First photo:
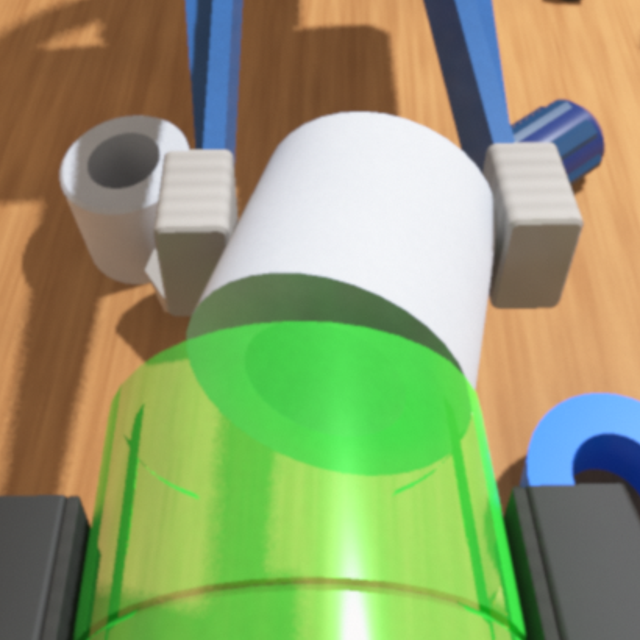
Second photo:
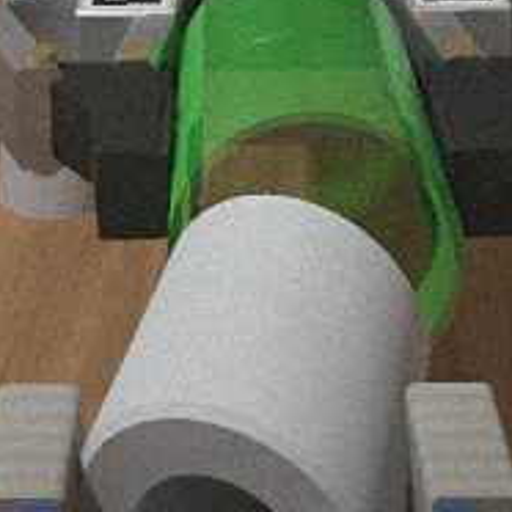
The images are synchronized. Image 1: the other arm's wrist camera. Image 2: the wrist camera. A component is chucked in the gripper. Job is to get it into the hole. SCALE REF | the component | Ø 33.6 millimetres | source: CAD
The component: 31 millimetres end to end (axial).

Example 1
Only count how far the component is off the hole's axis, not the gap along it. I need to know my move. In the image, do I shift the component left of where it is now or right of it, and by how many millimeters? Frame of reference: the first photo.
Left of it, 3.3 mm
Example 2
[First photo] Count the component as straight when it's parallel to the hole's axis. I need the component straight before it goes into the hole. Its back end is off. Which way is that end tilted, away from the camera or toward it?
Away from the camera.
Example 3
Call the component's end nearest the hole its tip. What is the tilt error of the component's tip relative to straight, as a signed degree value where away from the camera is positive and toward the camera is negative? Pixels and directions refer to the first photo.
-7°
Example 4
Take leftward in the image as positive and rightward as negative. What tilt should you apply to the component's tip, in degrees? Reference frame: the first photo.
-17°
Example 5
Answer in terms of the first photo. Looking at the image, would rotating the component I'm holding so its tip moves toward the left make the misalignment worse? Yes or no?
Yes
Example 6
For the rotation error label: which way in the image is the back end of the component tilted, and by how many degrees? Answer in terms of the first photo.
Right, 17°
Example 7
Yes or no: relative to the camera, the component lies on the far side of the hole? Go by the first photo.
Yes
